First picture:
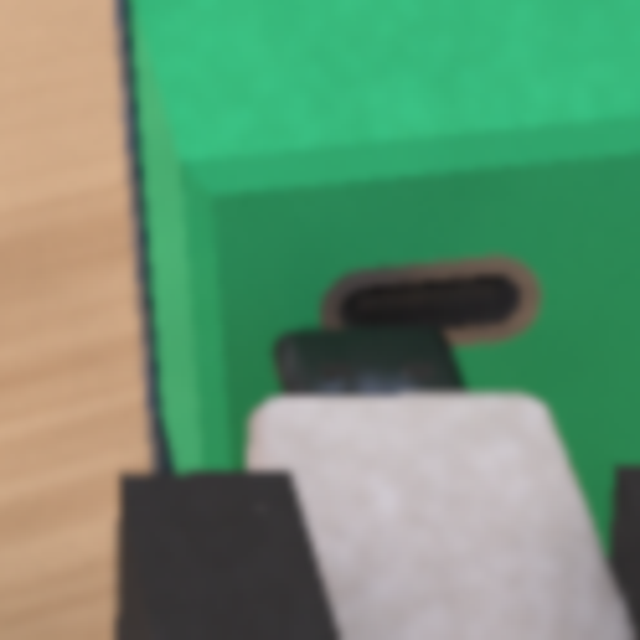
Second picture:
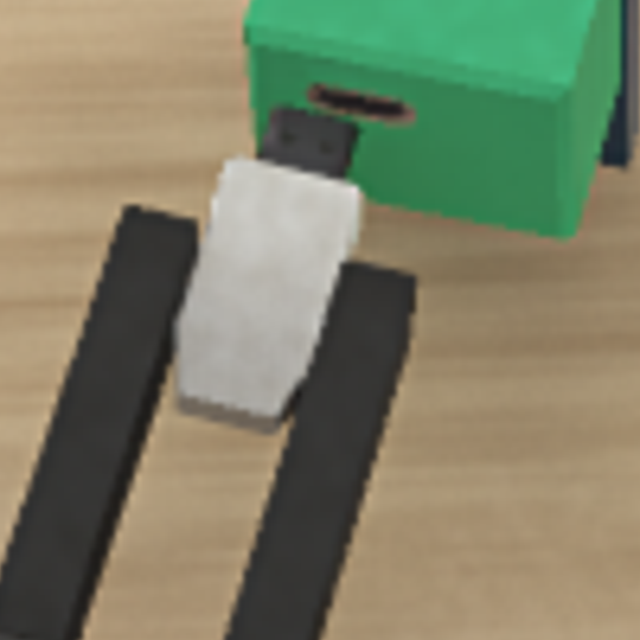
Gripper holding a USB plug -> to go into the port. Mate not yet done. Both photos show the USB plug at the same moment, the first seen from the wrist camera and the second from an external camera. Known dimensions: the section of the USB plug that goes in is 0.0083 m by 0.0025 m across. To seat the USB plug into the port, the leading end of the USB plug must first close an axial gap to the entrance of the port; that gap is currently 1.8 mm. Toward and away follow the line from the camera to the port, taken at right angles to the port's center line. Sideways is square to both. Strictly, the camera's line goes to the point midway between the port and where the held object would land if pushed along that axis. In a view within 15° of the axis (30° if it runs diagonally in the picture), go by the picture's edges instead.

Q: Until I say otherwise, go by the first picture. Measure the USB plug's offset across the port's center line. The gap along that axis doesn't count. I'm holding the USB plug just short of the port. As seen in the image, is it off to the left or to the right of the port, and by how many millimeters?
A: To the left, 3.7 mm
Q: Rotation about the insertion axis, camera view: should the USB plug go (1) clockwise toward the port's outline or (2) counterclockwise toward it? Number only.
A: 2
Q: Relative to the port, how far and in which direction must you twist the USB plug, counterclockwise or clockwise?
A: Twist it 6° counterclockwise.
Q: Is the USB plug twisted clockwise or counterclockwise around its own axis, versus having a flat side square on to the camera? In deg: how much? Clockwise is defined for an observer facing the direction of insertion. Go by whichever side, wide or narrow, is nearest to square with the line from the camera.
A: 18° clockwise
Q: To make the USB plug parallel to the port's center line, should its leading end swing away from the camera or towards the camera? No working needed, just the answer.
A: Away
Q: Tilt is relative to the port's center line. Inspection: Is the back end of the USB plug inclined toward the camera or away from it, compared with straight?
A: The back end is inclined 5° away from the camera.
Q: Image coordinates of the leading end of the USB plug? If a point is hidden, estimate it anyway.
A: [360, 346]
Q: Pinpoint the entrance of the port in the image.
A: [429, 305]
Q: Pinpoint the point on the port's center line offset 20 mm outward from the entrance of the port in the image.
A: [544, 585]
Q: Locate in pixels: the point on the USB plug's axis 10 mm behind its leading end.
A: [408, 499]
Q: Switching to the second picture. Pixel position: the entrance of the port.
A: [360, 104]
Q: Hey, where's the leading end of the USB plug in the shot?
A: [316, 117]
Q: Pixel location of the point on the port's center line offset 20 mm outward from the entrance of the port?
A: [301, 291]
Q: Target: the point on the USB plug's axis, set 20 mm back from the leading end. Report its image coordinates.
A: [257, 313]
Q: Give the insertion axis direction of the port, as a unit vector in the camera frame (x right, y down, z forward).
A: [0.20, -0.76, 0.62]
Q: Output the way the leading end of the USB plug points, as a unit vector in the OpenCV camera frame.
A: [0.21, -0.81, 0.54]
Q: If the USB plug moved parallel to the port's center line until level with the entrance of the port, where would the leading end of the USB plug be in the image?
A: [322, 100]
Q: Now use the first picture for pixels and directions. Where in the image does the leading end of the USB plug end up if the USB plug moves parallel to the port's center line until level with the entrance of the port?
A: [352, 324]
